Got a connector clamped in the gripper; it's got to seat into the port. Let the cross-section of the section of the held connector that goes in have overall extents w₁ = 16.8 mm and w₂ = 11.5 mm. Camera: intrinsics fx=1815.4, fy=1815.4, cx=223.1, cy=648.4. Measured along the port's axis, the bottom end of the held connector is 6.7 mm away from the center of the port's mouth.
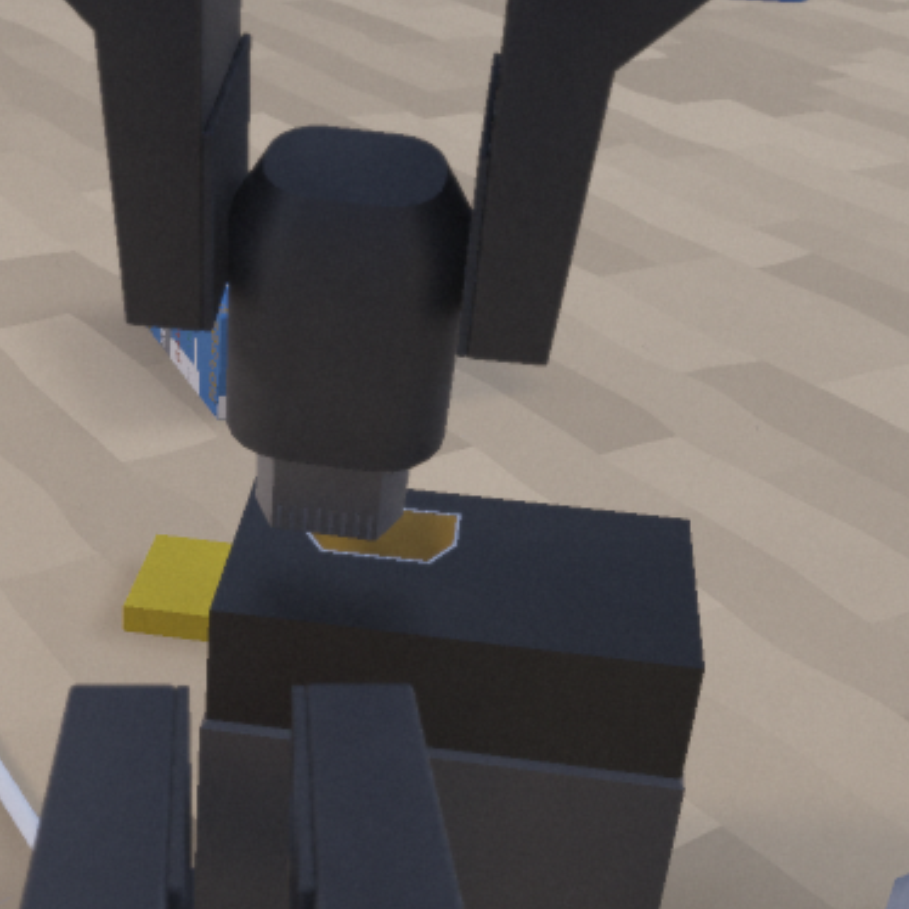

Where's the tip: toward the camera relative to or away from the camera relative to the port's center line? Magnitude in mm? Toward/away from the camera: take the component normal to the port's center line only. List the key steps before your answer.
Tip at (330, 500), port at (380, 531)
Gap along the axis ≈ 6.7 mm
Pushed straight in, it lands at (326, 552)
Its miss has a component of 24.9 px toward the camera
Scale that way ≈ 4.08 px/mm
Offset = 24.9 / 4.08 = 6.1 mm
So: toward, 6.1 mm

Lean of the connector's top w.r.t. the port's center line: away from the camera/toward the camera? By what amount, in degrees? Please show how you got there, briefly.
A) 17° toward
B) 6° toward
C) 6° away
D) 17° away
If it were straight, the connector would be seen about 63° from end-on
It's seen about 46° from end-on
Its top leans 63 - 46 = 17° toward the camera, so its tip points away from the camera
So: A
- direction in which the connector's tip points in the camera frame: [-0.01, 0.66, 0.75]
